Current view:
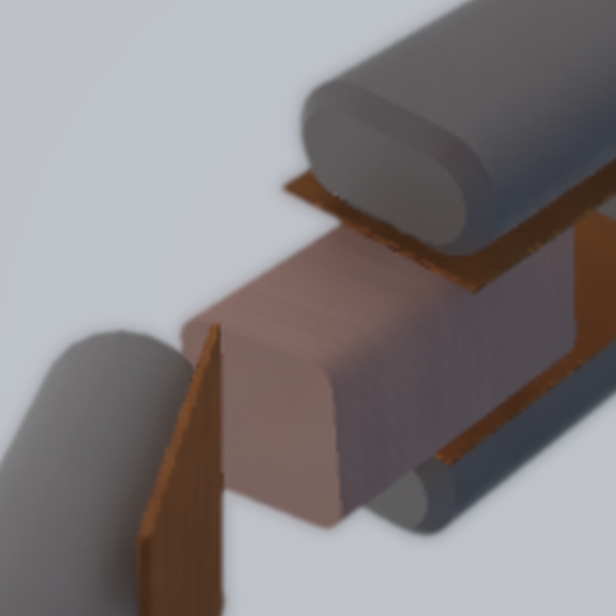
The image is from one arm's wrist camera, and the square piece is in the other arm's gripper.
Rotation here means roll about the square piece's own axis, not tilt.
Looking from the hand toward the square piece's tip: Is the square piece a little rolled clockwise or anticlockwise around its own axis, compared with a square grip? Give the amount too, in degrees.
10° clockwise
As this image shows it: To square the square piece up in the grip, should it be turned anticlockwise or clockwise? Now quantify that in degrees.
10° clockwise
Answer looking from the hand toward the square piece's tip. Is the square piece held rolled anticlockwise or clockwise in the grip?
Clockwise
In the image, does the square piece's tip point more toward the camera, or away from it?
Toward
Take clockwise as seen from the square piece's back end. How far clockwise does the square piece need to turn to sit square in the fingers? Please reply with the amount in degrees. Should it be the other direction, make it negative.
-10
